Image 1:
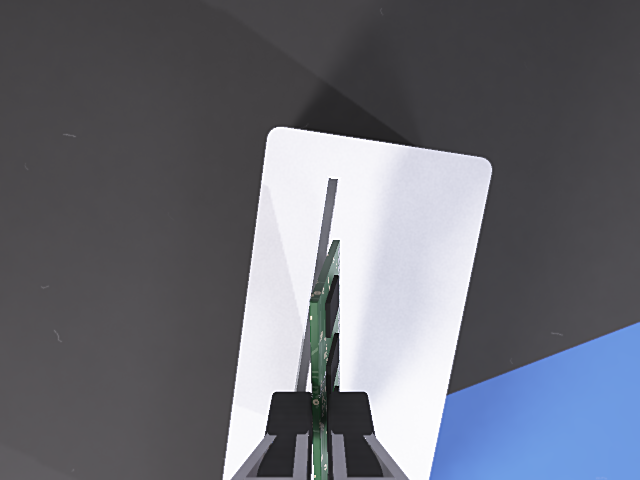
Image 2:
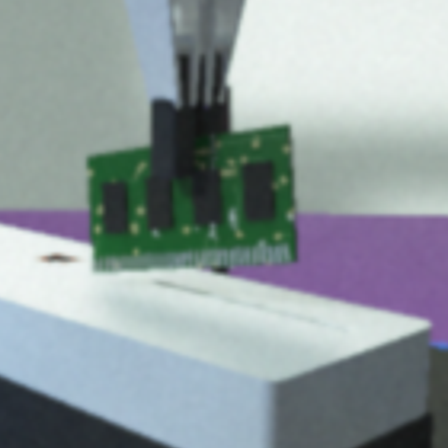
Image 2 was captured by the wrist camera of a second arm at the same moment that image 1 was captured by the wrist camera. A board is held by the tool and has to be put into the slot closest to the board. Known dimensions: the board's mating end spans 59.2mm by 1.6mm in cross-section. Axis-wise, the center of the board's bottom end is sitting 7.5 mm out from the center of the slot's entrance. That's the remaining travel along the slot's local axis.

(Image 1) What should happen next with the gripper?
Tilt the board's tail end 10° to the right and 10° nearer to the camera, pivoting on its leading end. Twist it 9° clockwise, as seen from its tail end. Shift the board 4.7 mm to the left and 12.5 mm nearer to the camera. Then slide it straight in.

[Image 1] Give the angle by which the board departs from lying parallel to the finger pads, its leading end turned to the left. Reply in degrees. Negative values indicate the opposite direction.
-9

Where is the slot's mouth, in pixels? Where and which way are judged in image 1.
[315, 295]

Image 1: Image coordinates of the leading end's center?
[336, 351]

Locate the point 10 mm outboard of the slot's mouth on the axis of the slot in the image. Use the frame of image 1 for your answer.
[315, 306]

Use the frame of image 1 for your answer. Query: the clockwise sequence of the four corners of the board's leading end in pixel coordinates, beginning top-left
[333, 243], [339, 243], [340, 444], [334, 444]

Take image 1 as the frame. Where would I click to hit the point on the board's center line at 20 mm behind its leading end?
[324, 403]

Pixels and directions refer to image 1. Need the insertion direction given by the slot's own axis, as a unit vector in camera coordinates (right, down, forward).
[0.00, -0.18, 0.98]

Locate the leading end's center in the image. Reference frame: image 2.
[187, 268]

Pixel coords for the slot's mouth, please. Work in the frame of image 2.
[242, 302]

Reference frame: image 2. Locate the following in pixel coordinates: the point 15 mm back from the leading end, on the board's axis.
[184, 206]

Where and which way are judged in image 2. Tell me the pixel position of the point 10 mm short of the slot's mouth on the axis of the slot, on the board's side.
[243, 261]

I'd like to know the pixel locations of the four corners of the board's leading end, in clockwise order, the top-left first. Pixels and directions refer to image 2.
[94, 274], [291, 262], [294, 262], [98, 274]

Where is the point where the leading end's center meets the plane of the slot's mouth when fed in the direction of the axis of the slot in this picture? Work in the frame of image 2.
[186, 299]

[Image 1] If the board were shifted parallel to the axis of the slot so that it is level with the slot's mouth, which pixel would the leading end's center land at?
[335, 340]

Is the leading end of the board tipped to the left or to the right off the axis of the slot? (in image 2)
right

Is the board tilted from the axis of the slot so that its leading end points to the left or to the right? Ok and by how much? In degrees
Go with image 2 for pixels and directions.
4° right
